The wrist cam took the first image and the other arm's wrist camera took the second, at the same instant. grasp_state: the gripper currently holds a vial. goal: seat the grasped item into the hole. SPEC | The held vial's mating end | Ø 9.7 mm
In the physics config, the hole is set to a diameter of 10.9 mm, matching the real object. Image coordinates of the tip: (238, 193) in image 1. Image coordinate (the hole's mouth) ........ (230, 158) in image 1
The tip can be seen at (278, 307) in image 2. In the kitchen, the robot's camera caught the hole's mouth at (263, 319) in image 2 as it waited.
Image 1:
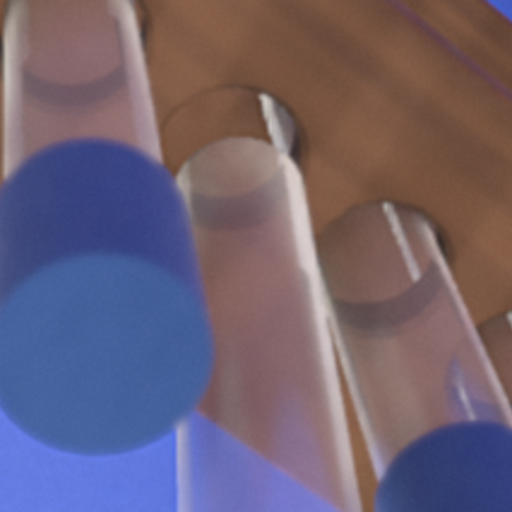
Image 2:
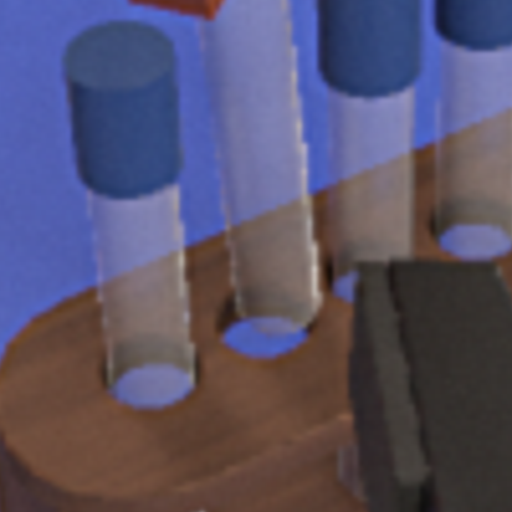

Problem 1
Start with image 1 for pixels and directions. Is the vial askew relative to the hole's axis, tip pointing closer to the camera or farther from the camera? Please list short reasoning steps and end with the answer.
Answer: Tip at (238, 193)
30 mm back along its center line: (257, 390)
If it were straight, that would be at (291, 401)
The difference has a component of 18.5 px closer to the camera
At about 14.45 px/mm, that's 18.5 / 14.45 = 1.3 mm
Its tail end leans asin(1.3 / 30) = 2° that way, so its tip points farther from the camera
Answer: Farther
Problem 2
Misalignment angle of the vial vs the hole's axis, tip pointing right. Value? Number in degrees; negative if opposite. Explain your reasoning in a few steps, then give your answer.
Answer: Tip at (238, 193)
30 mm back along its center line: (257, 390)
If it were straight, that would be at (291, 401)
The difference has a component of 30.4 px left
At about 16.66 px/mm, that's 30.4 / 16.66 = 1.8 mm
Its tail end leans asin(1.8 / 30) = 3° that way, so its tip points right
Answer: 3
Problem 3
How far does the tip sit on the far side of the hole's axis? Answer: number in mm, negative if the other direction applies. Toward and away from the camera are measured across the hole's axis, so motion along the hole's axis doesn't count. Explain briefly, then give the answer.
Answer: Image 1: tip at (238, 193), hole at (230, 158)
Image 2: tip at (278, 307), hole at (263, 319)
Let g be the gap along the axis, d the offset away from image 1's camera, and s the offset to the right in image 1
s ≈ -0.1 mm
In image 1 it looks 2.6 mm out along the axis: 0.41 g + 0.91 d = 2.6
In image 2 it looks 1.4 mm out along the axis: 0.71 g - 0.1 d + 0.7 s = 1.4
Solving: g = 2.3 mm, d = 1.8 mm
Answer: 1.8
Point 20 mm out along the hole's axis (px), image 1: (261, 281)
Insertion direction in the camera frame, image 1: [-0.07, -0.38, 0.92]
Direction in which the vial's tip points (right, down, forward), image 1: [0.00, -0.36, 0.93]
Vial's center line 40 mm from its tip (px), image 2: (247, 52)
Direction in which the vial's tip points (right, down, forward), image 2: [0.11, 0.72, 0.69]
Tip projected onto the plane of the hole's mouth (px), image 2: (279, 320)
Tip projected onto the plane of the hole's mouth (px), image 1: (235, 180)
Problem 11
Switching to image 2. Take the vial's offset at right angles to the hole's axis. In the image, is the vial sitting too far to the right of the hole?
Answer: Yes
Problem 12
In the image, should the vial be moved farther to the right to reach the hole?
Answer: No
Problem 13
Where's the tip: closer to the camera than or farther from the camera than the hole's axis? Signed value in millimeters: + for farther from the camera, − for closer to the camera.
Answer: -0.3
